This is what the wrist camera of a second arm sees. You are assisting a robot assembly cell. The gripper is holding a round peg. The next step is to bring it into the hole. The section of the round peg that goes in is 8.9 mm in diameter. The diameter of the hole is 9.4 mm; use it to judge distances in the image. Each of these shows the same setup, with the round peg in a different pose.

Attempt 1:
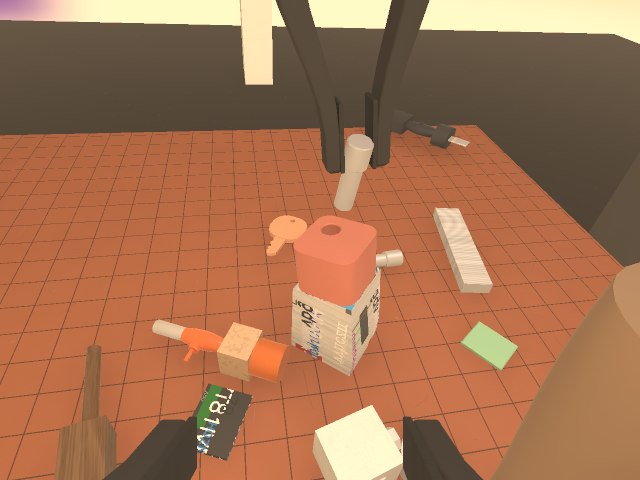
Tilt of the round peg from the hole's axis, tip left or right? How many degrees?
left, 13°

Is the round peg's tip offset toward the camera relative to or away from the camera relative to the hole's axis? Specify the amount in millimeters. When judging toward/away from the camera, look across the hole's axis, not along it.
away, 1.1 mm

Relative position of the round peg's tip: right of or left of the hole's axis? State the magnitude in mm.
right, 6.2 mm

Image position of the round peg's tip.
[342, 206]

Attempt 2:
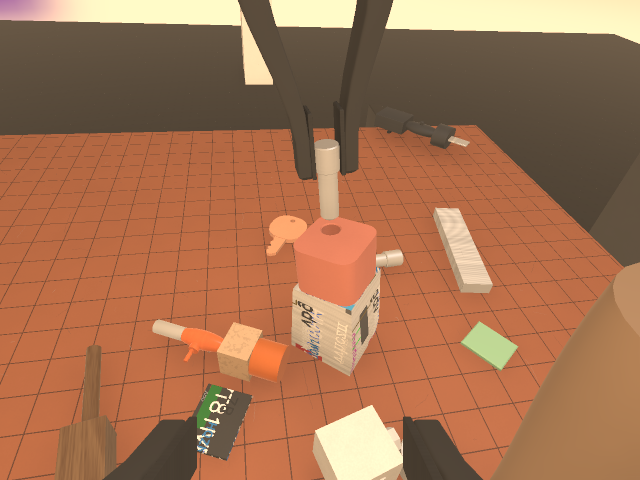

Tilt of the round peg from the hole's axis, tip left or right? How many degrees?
0°

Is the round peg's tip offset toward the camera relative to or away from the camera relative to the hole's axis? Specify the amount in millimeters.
0.0 mm

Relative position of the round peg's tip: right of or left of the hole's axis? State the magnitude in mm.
0.0 mm

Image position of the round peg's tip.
[330, 216]

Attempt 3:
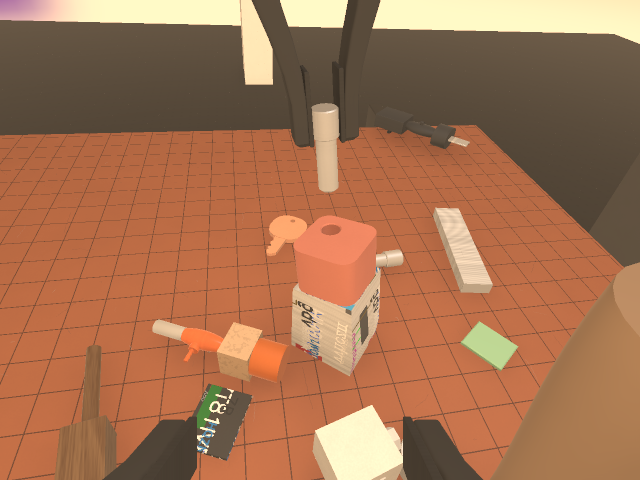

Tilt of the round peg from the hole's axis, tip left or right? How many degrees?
0°

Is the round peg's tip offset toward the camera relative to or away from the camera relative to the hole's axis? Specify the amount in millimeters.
toward, 2.2 mm

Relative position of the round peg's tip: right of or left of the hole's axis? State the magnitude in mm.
right, 0.1 mm

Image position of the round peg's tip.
[328, 189]

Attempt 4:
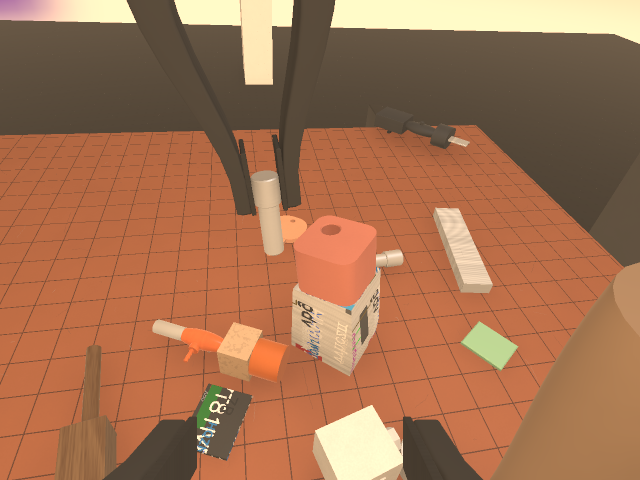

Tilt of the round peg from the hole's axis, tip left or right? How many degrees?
left, 1°

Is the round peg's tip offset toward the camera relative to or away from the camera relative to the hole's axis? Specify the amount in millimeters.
toward, 16.6 mm

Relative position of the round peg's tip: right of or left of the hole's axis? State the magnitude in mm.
left, 27.4 mm

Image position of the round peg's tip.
[274, 251]

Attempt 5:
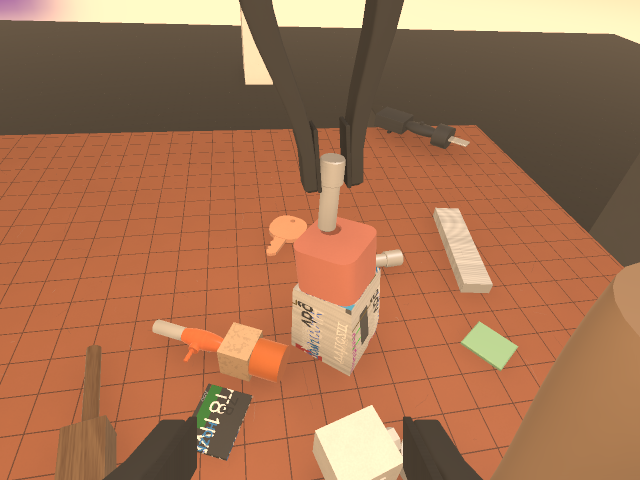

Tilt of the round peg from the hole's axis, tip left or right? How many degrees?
left, 8°

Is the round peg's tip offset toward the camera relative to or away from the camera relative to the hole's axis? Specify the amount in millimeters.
toward, 0.2 mm

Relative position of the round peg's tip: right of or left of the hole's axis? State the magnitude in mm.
left, 2.1 mm

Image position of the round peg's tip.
[326, 228]

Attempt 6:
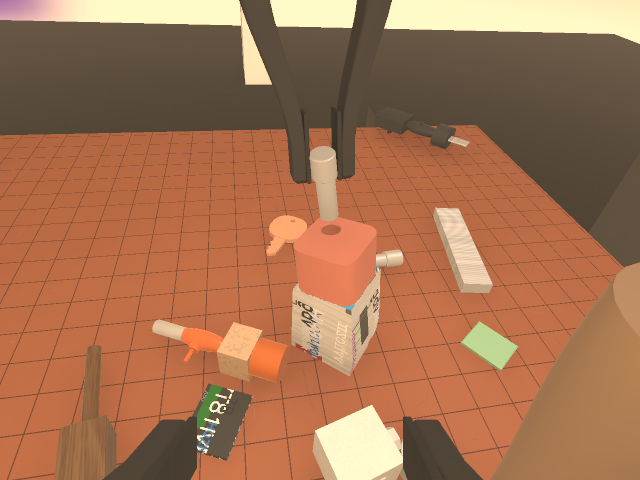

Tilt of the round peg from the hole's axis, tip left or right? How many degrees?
right, 2°

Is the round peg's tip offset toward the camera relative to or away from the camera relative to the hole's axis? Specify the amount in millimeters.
away, 1.7 mm

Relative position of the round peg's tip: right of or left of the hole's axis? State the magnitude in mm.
left, 0.3 mm

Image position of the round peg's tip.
[329, 216]

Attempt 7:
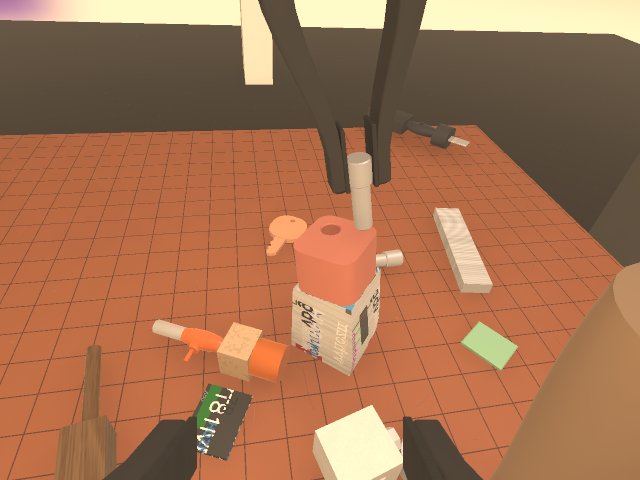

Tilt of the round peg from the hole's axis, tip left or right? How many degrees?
right, 4°

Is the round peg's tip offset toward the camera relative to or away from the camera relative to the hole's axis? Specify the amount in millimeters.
toward, 0.6 mm

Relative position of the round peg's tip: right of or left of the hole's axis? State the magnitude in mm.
right, 15.9 mm

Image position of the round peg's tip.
[363, 226]
